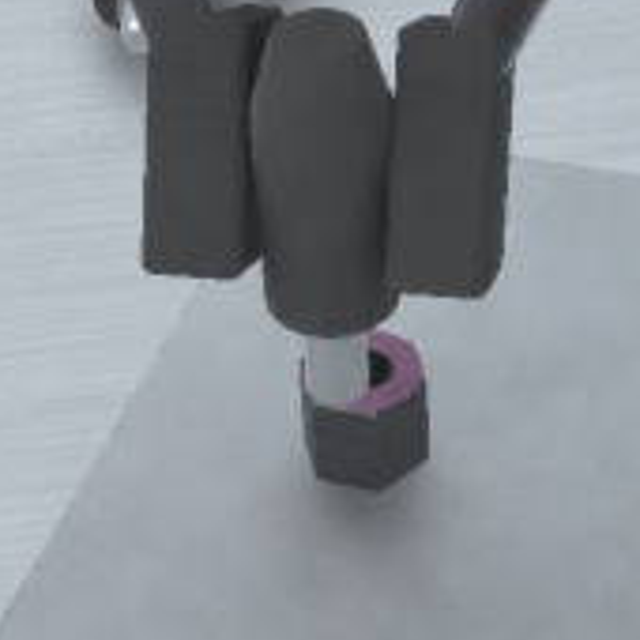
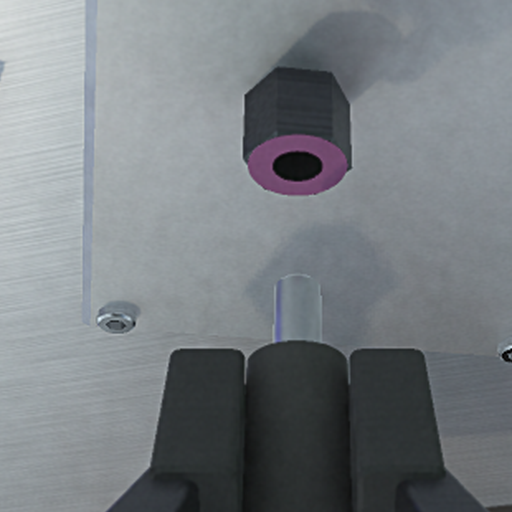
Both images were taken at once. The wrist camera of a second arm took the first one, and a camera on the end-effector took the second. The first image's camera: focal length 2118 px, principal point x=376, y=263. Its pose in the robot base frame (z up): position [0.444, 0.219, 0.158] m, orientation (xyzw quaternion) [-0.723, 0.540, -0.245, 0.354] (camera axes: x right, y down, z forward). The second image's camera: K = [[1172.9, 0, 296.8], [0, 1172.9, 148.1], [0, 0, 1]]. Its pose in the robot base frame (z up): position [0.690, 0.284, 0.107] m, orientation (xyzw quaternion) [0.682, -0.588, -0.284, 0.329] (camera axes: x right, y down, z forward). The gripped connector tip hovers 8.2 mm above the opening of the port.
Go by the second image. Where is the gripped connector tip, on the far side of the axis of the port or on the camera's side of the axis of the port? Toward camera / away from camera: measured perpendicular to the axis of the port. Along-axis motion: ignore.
far side
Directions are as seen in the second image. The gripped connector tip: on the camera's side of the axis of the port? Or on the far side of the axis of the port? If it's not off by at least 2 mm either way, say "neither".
far side
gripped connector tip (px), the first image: x=337, y=390
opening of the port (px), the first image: x=362, y=369
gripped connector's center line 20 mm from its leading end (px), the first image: x=327, y=209
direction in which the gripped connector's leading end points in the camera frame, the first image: [0.03, 0.78, 0.63]
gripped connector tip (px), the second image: x=297, y=282
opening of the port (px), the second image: x=297, y=166
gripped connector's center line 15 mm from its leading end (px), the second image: x=297, y=397
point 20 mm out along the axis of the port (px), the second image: x=297, y=317
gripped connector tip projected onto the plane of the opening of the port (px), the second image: x=297, y=225
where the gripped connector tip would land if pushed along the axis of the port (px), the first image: x=341, y=457
